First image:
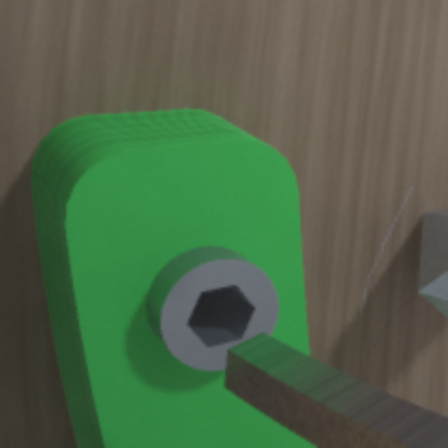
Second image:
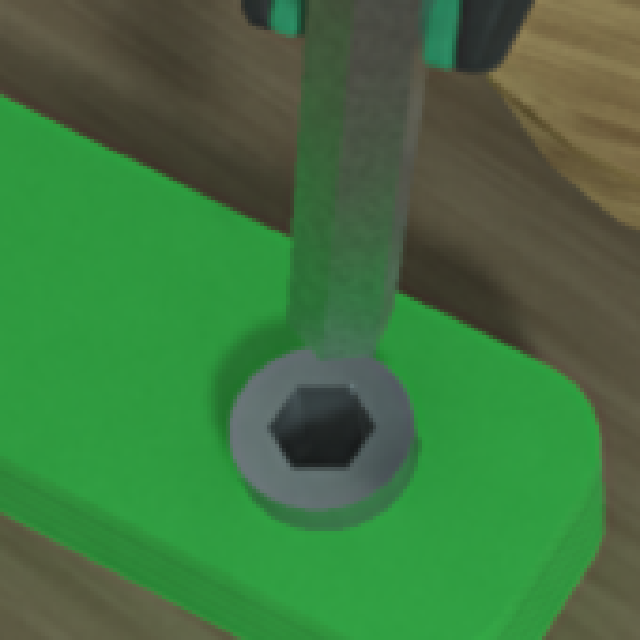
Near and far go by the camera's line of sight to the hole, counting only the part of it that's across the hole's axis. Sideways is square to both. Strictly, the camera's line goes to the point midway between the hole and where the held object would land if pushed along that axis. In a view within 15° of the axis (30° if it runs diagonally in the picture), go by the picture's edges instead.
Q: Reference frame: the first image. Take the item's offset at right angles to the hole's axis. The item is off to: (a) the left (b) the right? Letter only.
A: a
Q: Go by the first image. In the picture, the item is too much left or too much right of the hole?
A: Too much left
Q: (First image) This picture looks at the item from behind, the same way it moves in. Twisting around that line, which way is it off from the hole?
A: Counterclockwise.
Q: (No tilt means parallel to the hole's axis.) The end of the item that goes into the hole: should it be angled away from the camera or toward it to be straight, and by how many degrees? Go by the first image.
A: Toward the camera, 9°
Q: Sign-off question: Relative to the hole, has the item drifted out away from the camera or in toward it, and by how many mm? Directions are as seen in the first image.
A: In toward the camera, 3.6 mm
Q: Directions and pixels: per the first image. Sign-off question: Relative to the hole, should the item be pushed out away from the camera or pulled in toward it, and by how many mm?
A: Out away from the camera, 3.6 mm
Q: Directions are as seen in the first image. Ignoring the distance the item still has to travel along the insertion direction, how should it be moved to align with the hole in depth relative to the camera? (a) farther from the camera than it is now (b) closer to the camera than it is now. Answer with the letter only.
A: a
